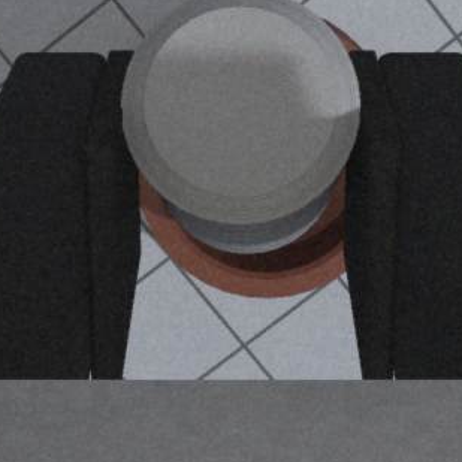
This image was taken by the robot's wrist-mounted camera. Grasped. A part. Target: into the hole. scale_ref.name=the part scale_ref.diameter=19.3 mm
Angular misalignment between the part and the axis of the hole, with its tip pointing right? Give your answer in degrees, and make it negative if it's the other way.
1
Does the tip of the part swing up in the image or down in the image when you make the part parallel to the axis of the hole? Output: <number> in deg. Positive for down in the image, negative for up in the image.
-19
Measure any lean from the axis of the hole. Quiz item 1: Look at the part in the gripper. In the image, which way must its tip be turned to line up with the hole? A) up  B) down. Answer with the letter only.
A
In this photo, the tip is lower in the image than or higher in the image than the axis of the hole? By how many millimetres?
higher, 2 mm
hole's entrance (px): (266, 174)
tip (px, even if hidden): (246, 166)
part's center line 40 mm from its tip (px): (240, 108)
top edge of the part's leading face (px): (247, 97)
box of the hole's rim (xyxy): [163, 72, 369, 273]
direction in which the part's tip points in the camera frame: [0.02, 0.14, 0.99]
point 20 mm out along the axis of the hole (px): (270, 219)
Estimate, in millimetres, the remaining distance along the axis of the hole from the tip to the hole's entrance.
Hard to tell when looking along the axis: about 0 to 10 mm. A look from the side would settle it.
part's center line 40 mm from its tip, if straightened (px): (248, 271)
